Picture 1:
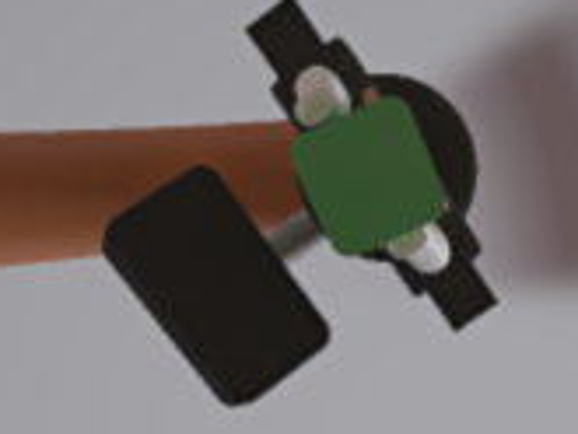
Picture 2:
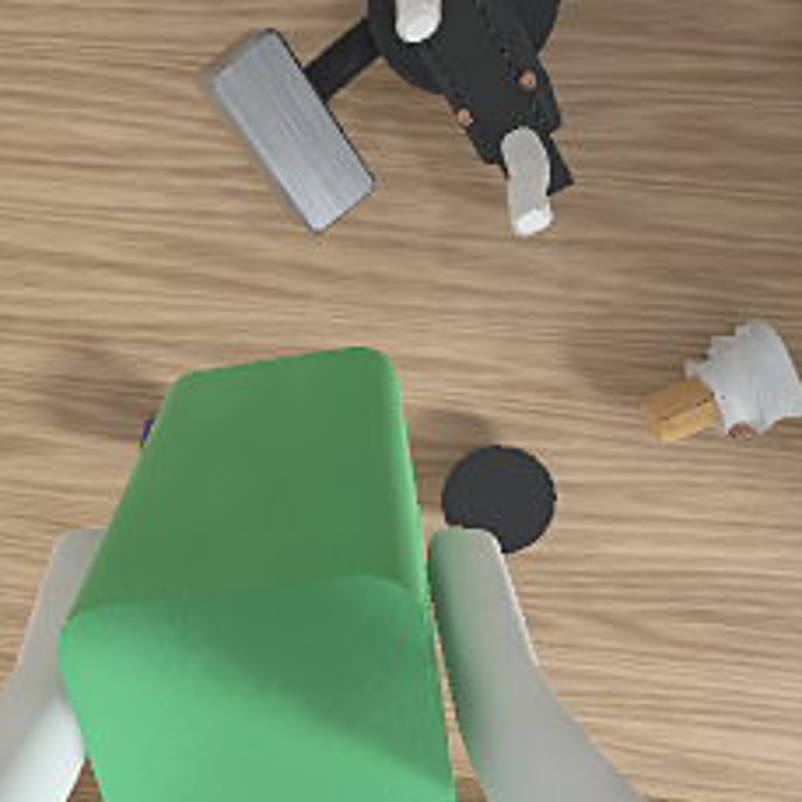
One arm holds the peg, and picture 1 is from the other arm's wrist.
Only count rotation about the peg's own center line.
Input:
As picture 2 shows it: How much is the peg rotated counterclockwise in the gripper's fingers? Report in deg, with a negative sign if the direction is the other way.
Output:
+11.1
